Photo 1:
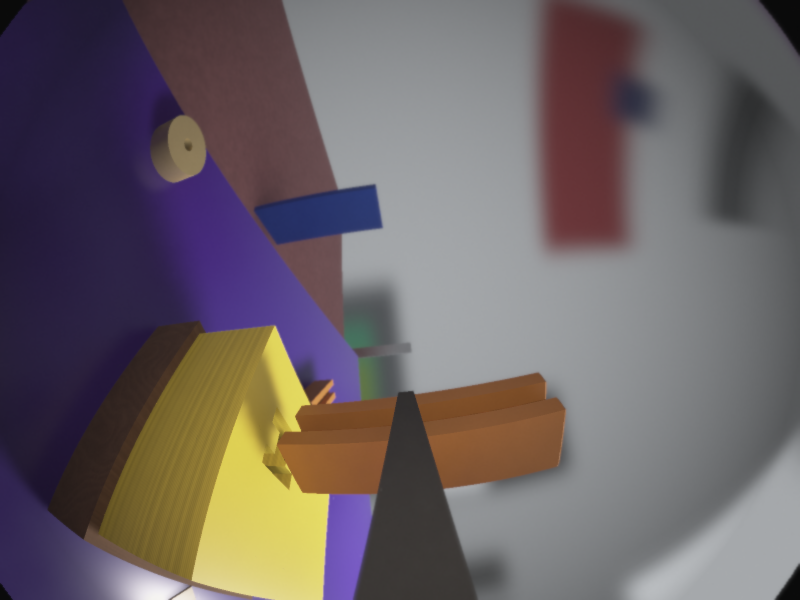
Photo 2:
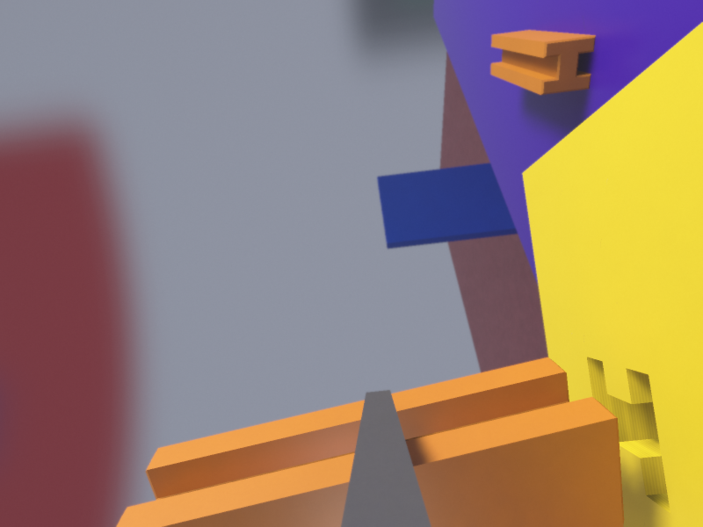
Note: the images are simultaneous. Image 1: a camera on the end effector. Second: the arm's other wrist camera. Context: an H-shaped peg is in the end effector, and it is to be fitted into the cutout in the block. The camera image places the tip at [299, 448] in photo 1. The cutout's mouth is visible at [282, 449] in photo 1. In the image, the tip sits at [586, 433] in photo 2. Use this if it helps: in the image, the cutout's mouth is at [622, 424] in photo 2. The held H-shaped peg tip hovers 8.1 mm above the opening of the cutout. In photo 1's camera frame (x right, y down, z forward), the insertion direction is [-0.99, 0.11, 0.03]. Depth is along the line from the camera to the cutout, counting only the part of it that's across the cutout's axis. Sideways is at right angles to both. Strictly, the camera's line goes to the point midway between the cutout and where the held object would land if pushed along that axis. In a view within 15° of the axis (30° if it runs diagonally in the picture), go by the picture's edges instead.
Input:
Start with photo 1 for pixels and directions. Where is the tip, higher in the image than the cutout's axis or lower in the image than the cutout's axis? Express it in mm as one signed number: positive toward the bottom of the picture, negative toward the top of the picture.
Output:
-1

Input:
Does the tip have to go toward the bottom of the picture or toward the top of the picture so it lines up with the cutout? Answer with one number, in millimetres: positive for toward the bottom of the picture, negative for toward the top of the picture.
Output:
1

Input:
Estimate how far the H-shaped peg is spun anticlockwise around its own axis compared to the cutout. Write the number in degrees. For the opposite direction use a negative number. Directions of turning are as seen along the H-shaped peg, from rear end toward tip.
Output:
-19

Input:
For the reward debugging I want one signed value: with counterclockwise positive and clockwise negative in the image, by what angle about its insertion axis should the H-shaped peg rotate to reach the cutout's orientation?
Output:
19°

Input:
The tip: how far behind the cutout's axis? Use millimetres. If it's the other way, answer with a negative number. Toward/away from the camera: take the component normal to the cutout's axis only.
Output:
-1

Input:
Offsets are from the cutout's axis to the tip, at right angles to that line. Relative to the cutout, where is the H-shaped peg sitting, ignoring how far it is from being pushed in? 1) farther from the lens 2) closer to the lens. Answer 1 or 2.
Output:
2

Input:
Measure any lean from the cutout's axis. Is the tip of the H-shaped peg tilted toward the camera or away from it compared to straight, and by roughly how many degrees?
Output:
Away from the camera, 7°

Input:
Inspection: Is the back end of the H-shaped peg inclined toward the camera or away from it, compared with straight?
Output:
The back end is inclined 7° toward the camera.
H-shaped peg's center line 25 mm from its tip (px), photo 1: [359, 447]
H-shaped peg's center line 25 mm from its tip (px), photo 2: [475, 460]
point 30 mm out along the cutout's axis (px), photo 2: [485, 438]
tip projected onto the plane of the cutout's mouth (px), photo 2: [623, 430]
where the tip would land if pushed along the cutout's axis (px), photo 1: [281, 448]

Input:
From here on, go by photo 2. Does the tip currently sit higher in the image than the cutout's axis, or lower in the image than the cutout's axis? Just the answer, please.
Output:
lower

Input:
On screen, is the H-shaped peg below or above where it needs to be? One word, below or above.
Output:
below

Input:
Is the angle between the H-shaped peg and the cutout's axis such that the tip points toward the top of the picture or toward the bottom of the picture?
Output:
up

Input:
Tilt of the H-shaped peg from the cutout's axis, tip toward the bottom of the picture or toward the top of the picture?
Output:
up
